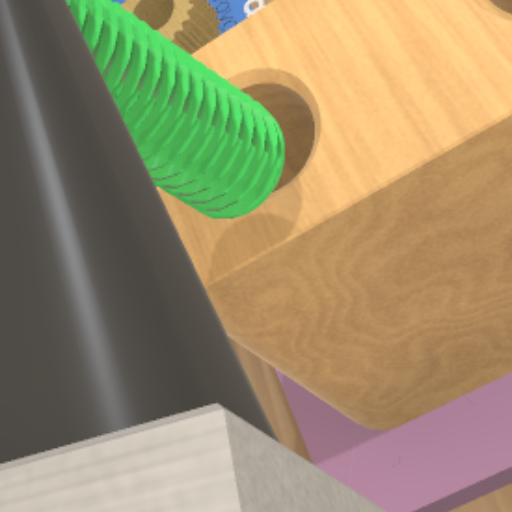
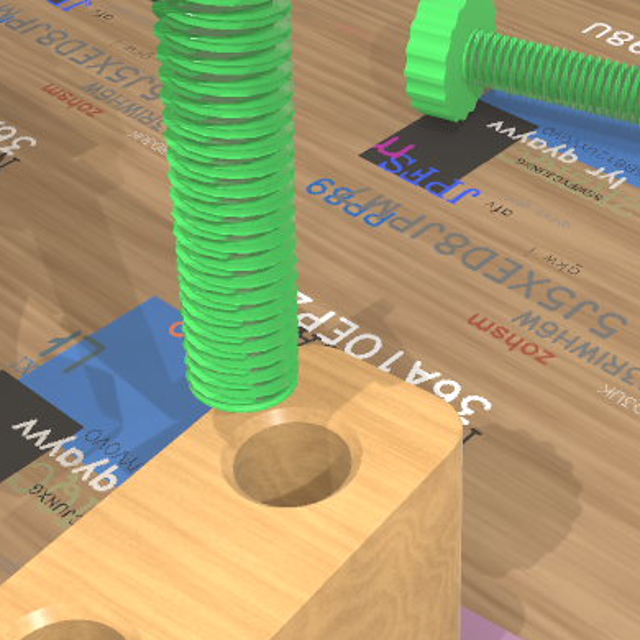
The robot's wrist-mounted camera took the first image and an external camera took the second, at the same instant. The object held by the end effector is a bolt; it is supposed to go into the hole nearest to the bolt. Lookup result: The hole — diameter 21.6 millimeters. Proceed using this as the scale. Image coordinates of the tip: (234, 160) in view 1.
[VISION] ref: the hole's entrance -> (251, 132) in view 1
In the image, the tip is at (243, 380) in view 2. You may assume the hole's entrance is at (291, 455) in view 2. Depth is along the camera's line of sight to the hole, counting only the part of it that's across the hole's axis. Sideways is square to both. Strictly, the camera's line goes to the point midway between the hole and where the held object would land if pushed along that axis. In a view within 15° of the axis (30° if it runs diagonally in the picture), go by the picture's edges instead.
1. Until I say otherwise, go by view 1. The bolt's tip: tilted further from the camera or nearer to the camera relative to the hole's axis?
nearer

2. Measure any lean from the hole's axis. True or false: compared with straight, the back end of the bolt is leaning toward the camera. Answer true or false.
false

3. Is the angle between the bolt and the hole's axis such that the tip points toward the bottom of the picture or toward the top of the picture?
up

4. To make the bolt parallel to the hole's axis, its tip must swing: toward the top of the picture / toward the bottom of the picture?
down

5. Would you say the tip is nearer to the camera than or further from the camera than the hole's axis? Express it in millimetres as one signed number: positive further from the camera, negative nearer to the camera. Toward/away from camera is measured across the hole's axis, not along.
-10

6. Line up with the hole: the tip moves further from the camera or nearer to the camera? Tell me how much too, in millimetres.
further, 10 mm
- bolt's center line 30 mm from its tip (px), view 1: (114, 82)
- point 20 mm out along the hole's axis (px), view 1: (192, 79)
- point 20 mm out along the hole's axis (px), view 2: (280, 373)
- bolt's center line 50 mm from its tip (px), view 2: (228, 117)
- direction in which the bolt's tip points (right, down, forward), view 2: [-0.09, 0.73, 0.67]
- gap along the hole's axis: 11 mm
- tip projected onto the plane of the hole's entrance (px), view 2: (251, 425)
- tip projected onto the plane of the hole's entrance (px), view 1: (267, 189)

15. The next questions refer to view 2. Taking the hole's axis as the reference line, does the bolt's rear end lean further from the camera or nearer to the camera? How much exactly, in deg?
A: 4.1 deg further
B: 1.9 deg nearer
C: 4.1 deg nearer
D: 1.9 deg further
A

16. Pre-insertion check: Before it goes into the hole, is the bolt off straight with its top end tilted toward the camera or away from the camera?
Its top end is tilted 4.1° away from the camera.
